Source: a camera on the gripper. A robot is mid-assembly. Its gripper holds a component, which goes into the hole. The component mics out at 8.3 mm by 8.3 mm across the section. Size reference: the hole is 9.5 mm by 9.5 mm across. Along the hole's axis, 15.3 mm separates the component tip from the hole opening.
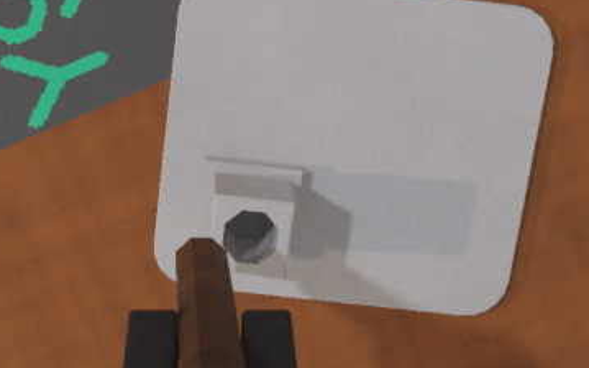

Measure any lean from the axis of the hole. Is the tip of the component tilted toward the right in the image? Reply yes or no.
no
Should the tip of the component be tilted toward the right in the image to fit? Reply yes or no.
yes
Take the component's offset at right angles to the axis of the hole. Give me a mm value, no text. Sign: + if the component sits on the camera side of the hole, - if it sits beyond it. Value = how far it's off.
1.1
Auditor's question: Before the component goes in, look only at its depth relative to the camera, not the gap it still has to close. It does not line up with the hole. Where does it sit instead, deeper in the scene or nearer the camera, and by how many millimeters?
Nearer the camera, 1.1 mm
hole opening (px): (250, 237)
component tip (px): (201, 261)
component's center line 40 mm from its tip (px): (210, 355)
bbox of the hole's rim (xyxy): [222, 210, 278, 264]
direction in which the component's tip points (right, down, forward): [-0.04, -0.30, 0.95]
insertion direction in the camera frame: [0.00, -0.30, 0.95]
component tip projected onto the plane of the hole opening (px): (201, 233)
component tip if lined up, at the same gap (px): (253, 265)
